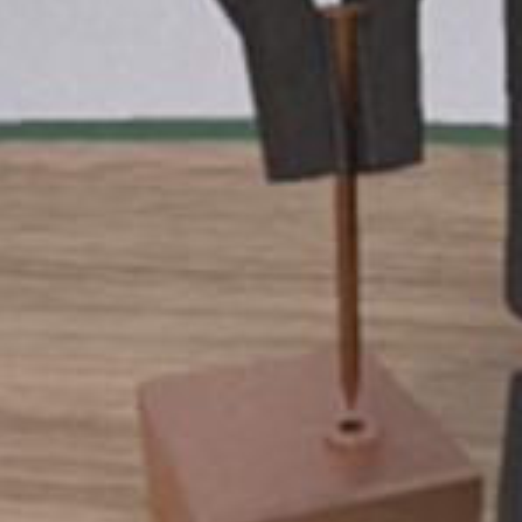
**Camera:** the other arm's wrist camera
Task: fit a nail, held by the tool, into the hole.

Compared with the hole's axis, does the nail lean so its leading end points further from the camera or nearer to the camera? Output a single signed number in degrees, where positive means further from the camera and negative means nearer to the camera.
0.0

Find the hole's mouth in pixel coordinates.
(351, 425)

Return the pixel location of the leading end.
(351, 410)

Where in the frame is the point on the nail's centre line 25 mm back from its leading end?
(347, 273)

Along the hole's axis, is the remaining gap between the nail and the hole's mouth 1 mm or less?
No

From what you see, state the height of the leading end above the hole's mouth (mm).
2.9

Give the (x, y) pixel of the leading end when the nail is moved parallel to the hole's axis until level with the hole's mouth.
(351, 425)

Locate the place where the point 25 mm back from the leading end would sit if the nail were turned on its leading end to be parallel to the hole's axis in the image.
(347, 273)

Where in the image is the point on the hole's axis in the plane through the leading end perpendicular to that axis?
(351, 410)
